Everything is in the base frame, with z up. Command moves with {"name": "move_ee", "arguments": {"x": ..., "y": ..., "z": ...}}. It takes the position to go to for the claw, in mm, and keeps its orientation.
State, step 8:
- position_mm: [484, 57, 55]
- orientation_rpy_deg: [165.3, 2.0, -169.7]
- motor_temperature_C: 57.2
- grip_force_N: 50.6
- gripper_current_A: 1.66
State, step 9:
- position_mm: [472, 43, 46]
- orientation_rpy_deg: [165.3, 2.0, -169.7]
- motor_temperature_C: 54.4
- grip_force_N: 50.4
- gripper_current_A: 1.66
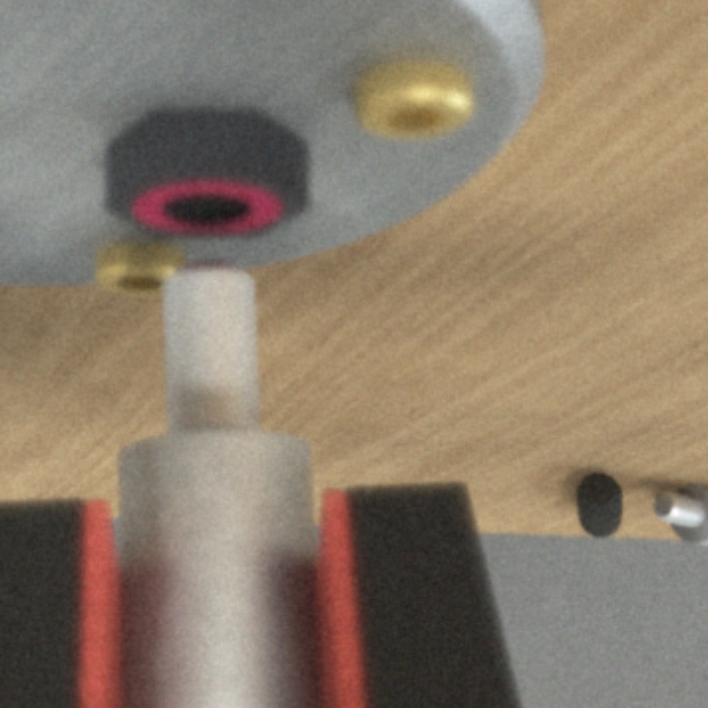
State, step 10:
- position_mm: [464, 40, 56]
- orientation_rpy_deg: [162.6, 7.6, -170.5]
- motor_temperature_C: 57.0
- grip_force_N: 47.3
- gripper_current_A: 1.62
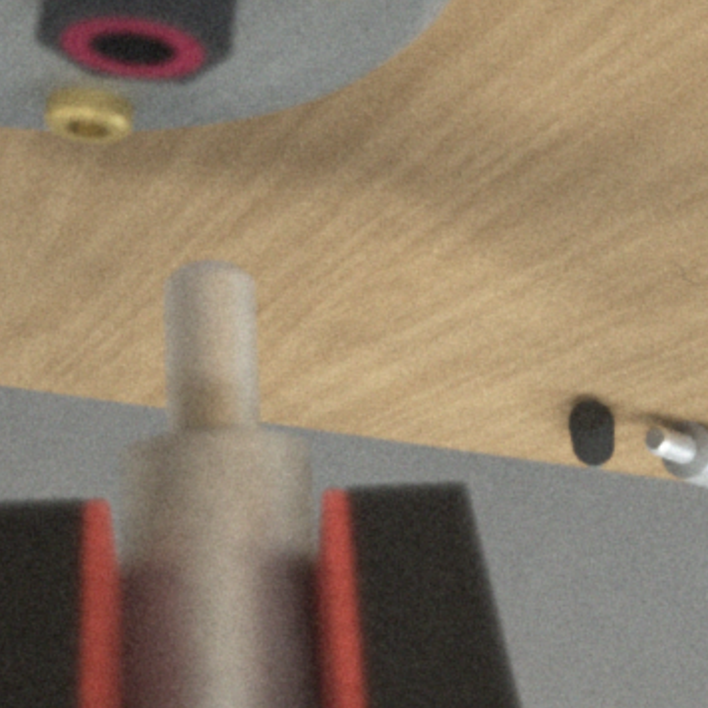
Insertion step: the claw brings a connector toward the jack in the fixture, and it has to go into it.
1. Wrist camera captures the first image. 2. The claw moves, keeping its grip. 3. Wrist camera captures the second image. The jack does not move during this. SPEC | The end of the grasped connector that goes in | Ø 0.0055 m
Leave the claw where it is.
{"name": "move_ee", "arguments": {"x": 464, "y": 40, "z": 56}}
